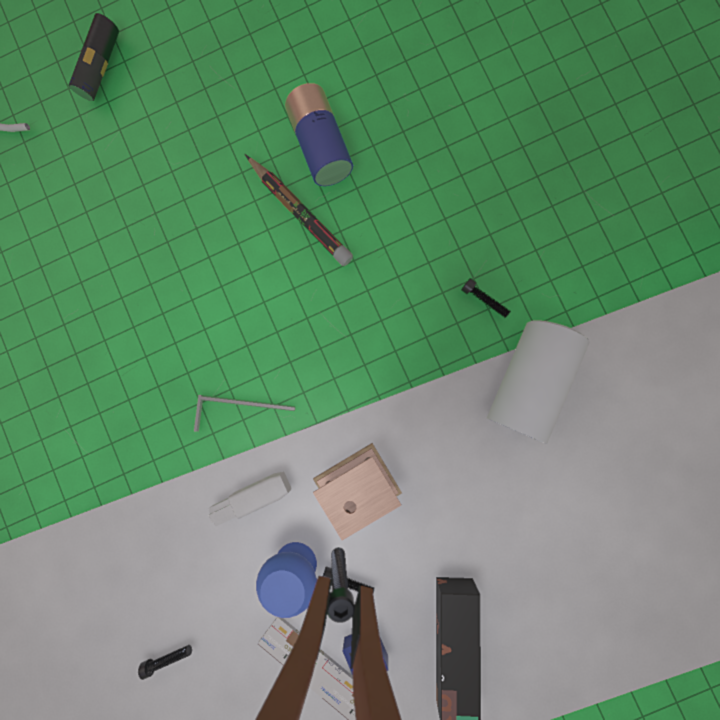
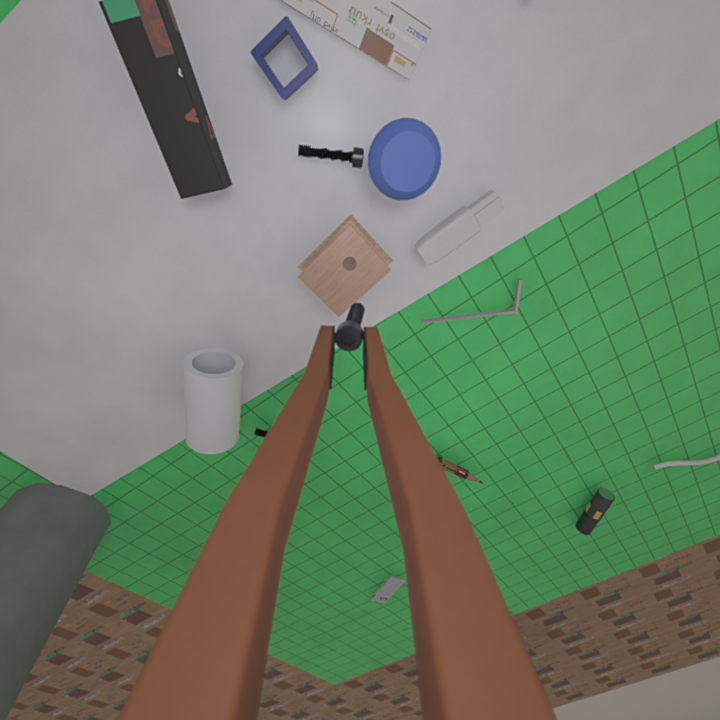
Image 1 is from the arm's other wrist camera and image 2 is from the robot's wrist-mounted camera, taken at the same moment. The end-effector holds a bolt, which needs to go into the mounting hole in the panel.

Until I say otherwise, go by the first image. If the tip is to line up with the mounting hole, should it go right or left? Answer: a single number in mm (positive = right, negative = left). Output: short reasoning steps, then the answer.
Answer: Tip at (338, 553), mounting hole at (350, 507)
Gap along the axis ≈ 57.9 mm
Pushed straight in, it lands at (345, 499)
Its miss has a component of 5.7 px left
Scale that way ≈ 1.78 px/mm
Offset = 5.7 / 1.78 = 3.2 mm
Answer: 3.2
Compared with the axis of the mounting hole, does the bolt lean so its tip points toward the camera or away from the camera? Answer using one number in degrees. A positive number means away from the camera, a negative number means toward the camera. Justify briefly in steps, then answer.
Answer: If it were straight, the bolt would be seen about 28° from end-on
It's seen about 32° from end-on
Its rear end leans 32 - 28 = 4° away from the camera, so its tip points toward the camera
Answer: -4
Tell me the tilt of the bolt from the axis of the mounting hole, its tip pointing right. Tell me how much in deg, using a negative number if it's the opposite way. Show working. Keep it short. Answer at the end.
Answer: Tip at (338, 553)
30 mm back along its center line: (340, 606)
If it were straight, that would be at (332, 600)
The difference has a component of 9.1 px right
At about 3.01 px/mm, that's 9.1 / 3.01 = 3.0 mm
Its rear end leans asin(3.0 / 30) = 6° that way, so its tip points left
Answer: -6
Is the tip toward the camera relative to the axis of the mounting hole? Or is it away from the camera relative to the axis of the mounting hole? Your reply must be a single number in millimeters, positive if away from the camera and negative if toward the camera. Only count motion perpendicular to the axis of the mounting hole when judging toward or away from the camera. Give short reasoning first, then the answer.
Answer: The first image: tip at (338, 553), mounting hole at (350, 507)
The second image: tip at (357, 309), mounting hole at (349, 263)
Let g be the gap along the axis, d the offset away from the first image's camera, and s the offset to the right in the first image
s ≈ -3.2 mm
In the first image it looks 18.1 mm out along the axis: 0.38 g + 0.93 d + 0.02 s = 18.1
In the second image it looks 17.5 mm out along the axis: 0.24 g - 0.96 d + 0.14 s = 17.5
Solving: g = 58.0 mm, d = -4.2 mm
Answer: -4.2
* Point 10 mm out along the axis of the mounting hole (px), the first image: (349, 514)
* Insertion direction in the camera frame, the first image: [0.01, -0.02, 1.00]
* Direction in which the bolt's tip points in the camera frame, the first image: [-0.08, -0.09, 0.99]
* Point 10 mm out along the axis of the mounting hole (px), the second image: (349, 268)
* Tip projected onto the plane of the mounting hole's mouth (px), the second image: (356, 270)
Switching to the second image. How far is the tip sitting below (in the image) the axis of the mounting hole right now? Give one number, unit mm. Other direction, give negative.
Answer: 3.7
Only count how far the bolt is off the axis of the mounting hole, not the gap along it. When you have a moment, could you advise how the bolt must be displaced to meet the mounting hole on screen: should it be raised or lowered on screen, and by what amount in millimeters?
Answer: Raised, 3.7 mm
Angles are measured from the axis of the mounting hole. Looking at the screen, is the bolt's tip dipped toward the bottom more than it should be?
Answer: Yes
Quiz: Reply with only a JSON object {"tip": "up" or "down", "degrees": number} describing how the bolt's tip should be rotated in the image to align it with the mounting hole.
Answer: {"tip": "up", "degrees": 3}
